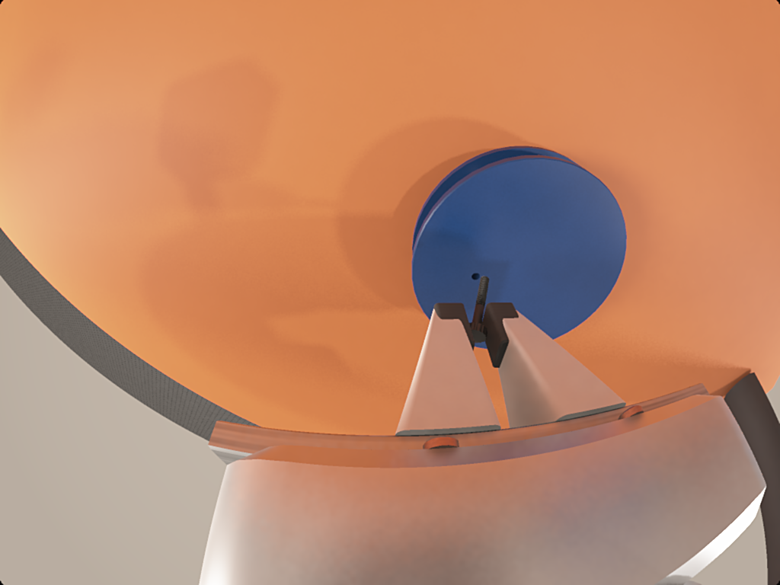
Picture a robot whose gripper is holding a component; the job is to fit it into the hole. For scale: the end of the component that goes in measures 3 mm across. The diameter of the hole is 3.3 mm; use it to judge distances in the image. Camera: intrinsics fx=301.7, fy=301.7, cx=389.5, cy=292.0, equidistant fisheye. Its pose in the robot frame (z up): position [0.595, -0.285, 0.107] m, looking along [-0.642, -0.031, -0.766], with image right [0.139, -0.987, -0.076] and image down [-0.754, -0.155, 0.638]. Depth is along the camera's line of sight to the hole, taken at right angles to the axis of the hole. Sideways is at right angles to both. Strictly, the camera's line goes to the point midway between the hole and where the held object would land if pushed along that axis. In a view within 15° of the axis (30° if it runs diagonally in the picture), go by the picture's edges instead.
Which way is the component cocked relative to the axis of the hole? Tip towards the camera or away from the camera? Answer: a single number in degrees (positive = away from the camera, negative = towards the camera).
-7
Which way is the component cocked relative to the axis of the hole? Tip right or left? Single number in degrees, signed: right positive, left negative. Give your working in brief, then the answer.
Tip at (484, 278)
20 mm back along its center line: (475, 330)
If it were straight, that would be at (496, 322)
The difference has a component of 22.5 px left
At about 3.54 px/mm, that's 22.5 / 3.54 = 6.4 mm
Its tail end leans asin(6.4 / 20) = 19° that way, so its tip points right
=> 19
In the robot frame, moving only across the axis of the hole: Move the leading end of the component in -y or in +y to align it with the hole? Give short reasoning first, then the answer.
Move right ≈ -2.9 mm, along [0.50, -0.86, 0.00]
Move away from the camera ≈ 7.5 mm, along [-0.86, -0.50, 0.00]
y: -2.9 × -0.86 + 7.5 × -0.5 = -1.3 mm
=> -y
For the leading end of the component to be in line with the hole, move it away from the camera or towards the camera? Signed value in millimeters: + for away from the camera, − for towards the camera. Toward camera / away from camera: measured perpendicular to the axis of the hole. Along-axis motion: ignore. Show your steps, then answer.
Tip at (484, 278), hole at (475, 276)
Gap along the axis ≈ 12.1 mm
Pushed straight in, it lands at (479, 258)
Its miss has a component of 16.7 px towards the camera
Scale that way ≈ 2.22 px/mm
Offset = 16.7 / 2.22 = 7.5 mm
=> 7.5
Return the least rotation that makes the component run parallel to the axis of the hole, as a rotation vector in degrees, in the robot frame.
[13, 15, 0]
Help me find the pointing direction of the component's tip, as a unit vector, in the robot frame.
[0.25, -0.22, -0.94]
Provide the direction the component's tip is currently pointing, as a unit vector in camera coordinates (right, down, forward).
[0.32, -0.76, 0.57]
